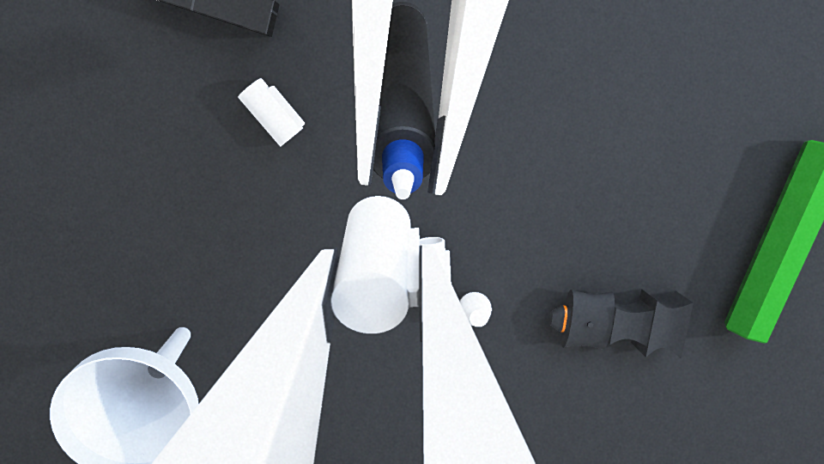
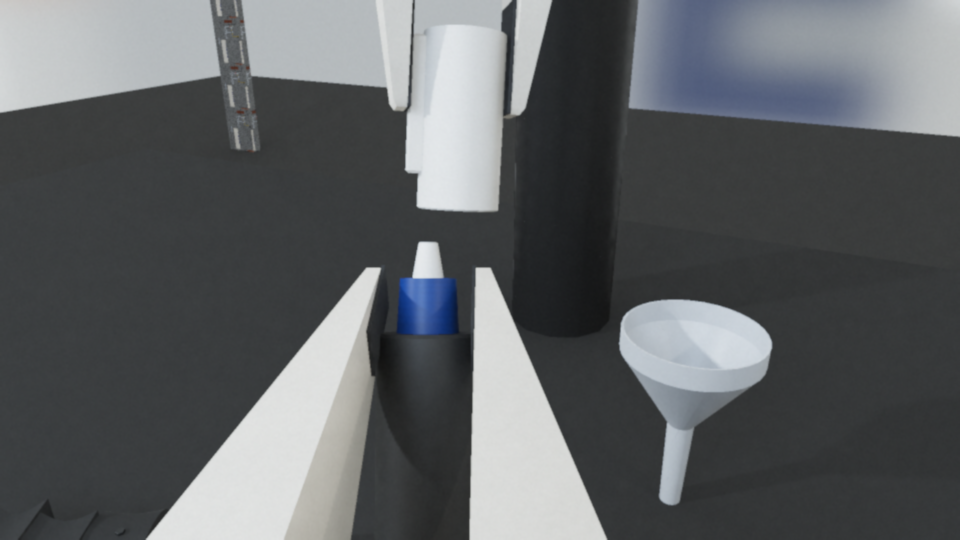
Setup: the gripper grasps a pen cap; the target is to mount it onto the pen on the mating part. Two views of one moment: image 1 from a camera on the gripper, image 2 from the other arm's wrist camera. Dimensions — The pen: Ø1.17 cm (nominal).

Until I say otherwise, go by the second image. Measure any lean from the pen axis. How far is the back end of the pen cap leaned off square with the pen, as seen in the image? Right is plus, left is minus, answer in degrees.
2°

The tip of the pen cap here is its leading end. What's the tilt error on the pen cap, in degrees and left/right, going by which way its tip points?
2° left

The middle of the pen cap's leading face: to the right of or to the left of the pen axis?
Right

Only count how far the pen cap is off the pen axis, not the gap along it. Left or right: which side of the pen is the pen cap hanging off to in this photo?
right

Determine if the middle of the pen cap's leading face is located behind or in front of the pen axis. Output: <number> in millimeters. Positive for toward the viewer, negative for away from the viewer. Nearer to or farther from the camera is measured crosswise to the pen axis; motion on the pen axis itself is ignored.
-4.7

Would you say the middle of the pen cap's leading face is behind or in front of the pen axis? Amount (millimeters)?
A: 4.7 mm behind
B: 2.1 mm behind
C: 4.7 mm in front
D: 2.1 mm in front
A

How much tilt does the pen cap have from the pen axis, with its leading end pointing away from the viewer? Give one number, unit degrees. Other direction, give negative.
10

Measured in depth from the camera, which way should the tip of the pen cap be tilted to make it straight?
Toward the camera
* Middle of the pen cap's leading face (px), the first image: [379, 223]
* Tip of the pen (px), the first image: [402, 193]
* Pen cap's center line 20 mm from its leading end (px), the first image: [373, 268]
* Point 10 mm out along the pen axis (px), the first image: [402, 218]
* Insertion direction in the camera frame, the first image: [-0.02, -0.66, 0.75]
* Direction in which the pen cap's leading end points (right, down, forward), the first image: [0.00, -0.51, 0.86]
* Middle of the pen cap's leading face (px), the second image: [457, 209]
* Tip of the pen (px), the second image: [428, 243]
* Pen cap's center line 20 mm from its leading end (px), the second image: [462, 104]
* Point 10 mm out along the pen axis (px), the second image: [428, 190]
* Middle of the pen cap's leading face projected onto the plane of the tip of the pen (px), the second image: [457, 245]
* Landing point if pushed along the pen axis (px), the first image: [379, 206]
